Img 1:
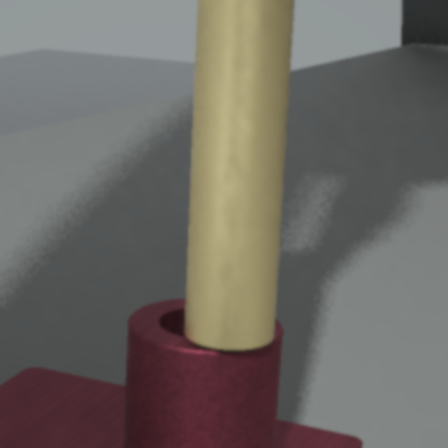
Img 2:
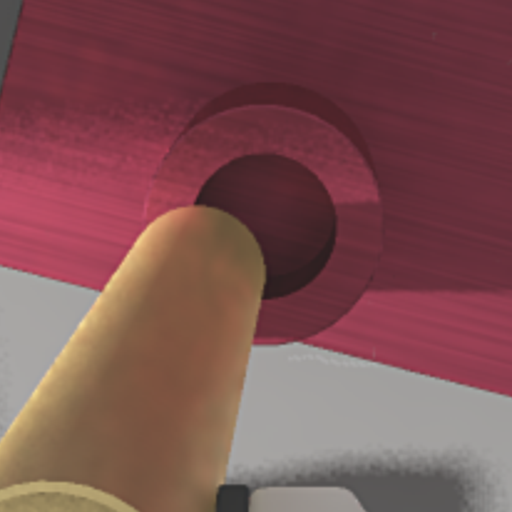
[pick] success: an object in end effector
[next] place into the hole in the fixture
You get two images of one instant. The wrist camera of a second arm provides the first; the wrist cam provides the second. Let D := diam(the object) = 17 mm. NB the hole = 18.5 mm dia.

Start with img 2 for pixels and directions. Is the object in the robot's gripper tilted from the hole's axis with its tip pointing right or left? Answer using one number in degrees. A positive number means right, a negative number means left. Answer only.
0.3
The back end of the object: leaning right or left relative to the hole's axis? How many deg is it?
Left, 0.3°
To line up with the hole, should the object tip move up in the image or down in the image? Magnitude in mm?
Up, 5.7 mm
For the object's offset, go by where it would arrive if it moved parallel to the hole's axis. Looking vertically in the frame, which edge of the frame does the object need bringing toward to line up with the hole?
The top edge
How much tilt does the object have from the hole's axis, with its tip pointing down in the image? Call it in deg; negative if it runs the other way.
0.6
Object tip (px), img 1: (229, 333)
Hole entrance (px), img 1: (205, 323)
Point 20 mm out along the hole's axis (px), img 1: (210, 225)
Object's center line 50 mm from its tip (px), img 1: (242, 70)
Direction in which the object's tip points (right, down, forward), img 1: [-0.03, 0.94, 0.33]
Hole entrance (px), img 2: (263, 226)
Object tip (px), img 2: (197, 273)
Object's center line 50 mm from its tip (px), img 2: (164, 352)
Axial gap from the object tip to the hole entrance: 1.5 mm
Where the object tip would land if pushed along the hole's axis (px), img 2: (197, 271)
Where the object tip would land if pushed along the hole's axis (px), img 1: (228, 340)
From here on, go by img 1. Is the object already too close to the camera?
Yes
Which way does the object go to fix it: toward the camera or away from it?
Away from the camera, 8.9 mm.
